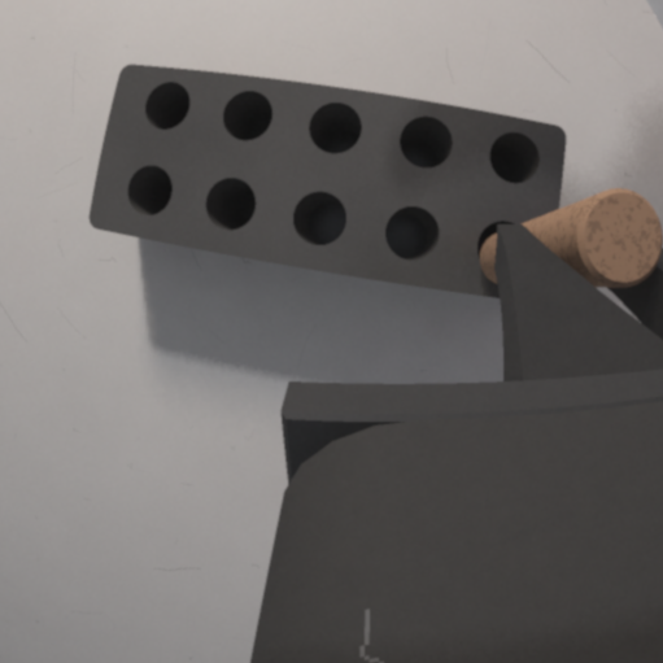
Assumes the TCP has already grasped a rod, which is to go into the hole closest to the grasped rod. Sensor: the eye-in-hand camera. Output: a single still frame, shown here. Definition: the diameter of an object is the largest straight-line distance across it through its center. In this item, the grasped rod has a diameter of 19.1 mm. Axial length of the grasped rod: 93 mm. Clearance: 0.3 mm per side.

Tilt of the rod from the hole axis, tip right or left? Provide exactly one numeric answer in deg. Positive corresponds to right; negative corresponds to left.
-0.1
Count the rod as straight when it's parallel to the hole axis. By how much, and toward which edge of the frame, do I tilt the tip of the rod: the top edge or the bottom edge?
3.2° toward the top edge
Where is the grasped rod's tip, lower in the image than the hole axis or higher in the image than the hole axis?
lower
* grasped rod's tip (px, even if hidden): [505, 258]
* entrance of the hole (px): [503, 247]
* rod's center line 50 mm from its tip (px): [551, 250]
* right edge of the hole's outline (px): [528, 247]
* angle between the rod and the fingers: 21.1 degrees
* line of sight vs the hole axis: 14.2 degrees
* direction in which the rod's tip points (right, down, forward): [-0.01, 0.13, 0.99]
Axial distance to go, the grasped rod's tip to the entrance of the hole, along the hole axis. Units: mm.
Hard to tell when looking along the axis: about 0 to 11 mm. A side view would settle it.
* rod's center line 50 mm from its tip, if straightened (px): [551, 261]
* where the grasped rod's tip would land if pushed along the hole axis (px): [502, 258]
